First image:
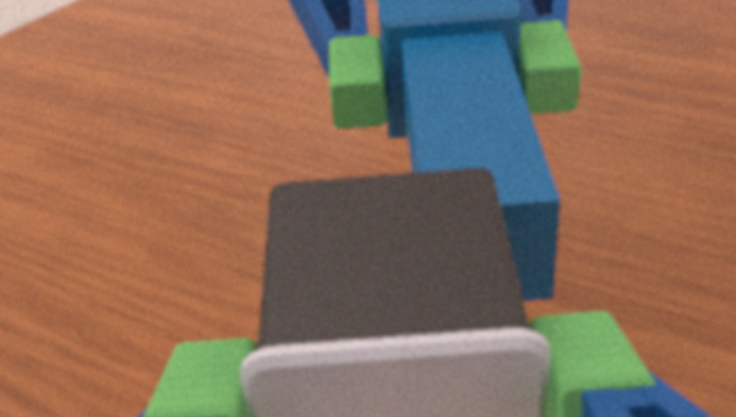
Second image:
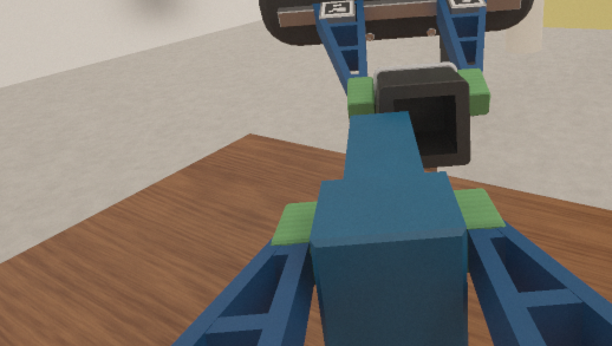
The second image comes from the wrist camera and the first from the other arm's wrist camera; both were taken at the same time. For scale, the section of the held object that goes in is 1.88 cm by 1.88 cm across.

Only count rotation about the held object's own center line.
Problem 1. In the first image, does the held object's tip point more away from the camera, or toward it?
toward
